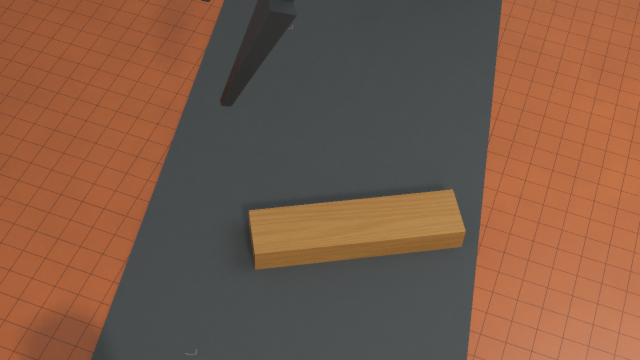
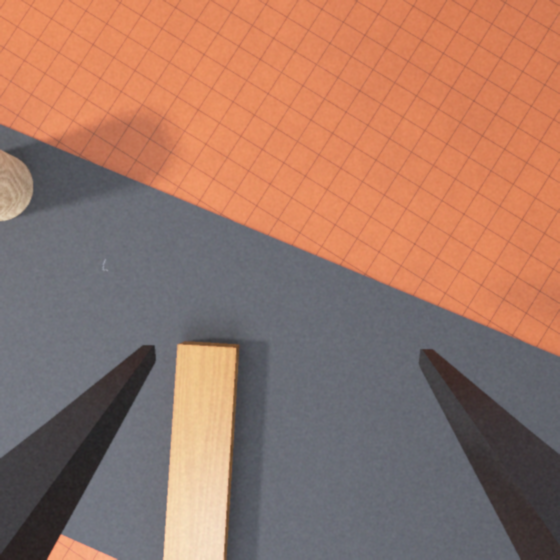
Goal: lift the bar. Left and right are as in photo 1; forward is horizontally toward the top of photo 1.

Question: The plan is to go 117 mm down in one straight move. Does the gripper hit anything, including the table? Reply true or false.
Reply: false
